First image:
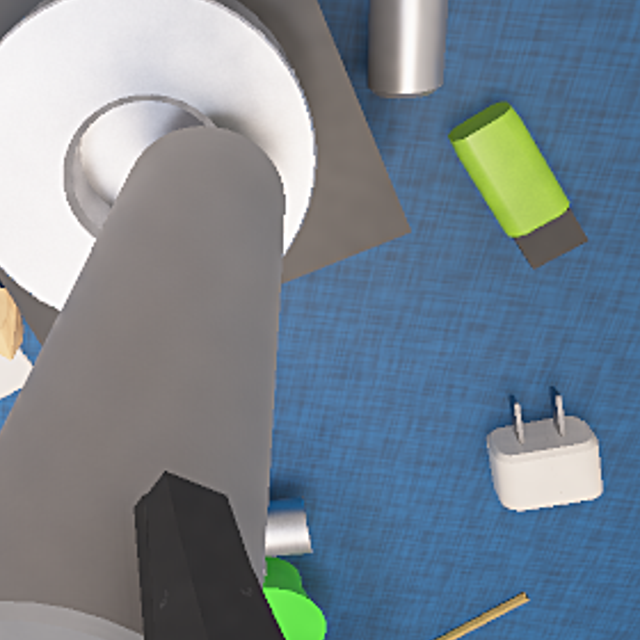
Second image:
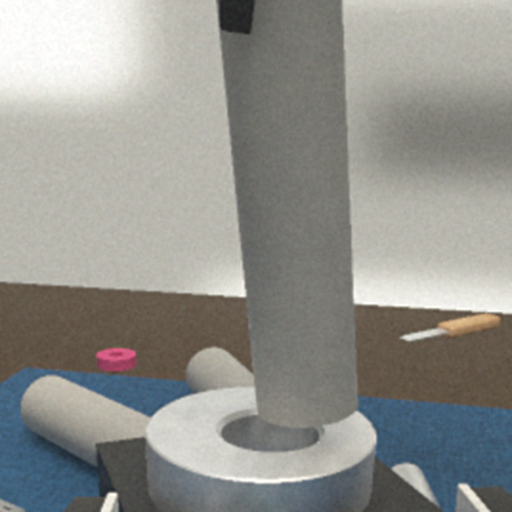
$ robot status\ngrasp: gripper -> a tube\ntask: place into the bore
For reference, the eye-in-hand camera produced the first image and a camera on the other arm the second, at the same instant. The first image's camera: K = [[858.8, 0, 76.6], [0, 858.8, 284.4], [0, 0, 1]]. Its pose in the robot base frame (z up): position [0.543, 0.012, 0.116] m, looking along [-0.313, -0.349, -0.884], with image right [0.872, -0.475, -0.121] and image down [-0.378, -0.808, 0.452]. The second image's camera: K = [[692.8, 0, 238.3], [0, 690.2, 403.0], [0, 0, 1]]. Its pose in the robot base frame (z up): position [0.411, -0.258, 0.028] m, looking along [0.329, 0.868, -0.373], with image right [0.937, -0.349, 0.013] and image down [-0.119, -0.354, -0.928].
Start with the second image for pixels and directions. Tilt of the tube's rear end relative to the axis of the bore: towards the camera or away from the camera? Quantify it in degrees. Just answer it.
Towards, 1°

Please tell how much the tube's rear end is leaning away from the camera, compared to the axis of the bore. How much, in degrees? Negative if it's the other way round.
-1

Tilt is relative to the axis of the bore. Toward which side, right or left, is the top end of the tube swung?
left

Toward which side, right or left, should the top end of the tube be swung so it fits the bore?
right

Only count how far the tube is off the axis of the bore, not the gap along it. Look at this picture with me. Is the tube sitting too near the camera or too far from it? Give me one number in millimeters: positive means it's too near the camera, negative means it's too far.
+2.3 mm

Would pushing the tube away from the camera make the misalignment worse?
No
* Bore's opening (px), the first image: (147, 179)
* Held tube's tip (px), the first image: (203, 203)
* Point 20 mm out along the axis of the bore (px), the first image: (142, 211)
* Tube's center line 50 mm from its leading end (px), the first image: (173, 316)
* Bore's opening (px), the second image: (270, 428)
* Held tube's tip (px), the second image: (307, 406)
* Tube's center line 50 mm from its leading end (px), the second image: (297, 267)
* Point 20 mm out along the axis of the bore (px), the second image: (271, 377)
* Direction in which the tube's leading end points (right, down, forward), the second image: [0.10, 0.92, 0.38]
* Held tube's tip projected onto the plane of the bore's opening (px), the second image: (305, 432)
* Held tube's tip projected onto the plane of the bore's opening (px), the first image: (202, 187)
